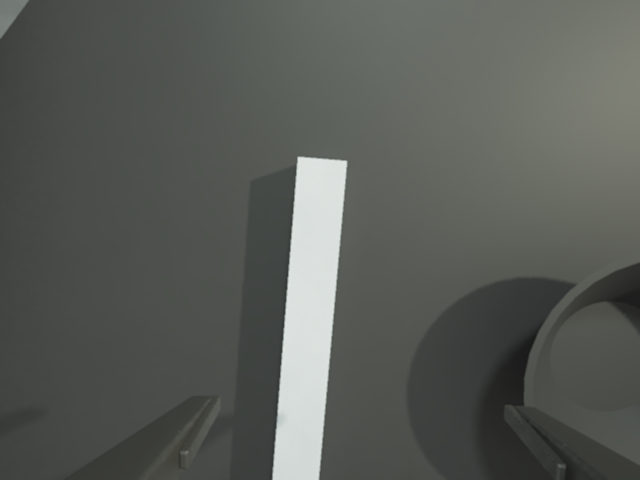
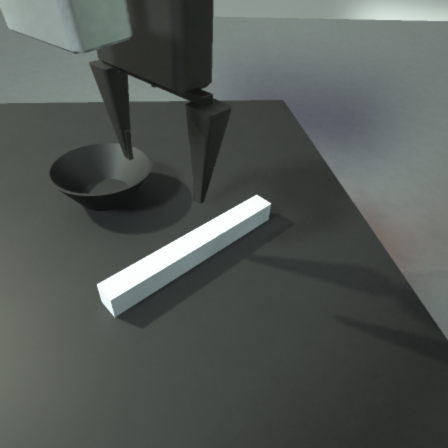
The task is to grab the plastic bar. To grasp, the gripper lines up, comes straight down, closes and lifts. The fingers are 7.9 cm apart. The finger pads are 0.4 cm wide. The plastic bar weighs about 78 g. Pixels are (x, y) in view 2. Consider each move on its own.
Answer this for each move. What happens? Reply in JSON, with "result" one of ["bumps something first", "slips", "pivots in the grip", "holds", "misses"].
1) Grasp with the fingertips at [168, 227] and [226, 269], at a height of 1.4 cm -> {"result": "holds"}
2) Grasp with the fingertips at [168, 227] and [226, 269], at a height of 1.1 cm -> {"result": "holds"}
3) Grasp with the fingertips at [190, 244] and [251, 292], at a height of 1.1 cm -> {"result": "bumps something first"}
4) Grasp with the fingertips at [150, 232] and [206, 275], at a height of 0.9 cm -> {"result": "holds"}
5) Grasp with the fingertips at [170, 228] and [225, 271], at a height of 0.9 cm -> {"result": "holds"}
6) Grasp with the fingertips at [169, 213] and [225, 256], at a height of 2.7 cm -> {"result": "misses"}
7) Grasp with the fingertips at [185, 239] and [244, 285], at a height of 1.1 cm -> {"result": "holds"}
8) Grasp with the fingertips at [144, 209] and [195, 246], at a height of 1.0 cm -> {"result": "bumps something first"}
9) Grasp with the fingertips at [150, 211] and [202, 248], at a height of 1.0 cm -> {"result": "bumps something first"}
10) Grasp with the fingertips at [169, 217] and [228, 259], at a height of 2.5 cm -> {"result": "misses"}
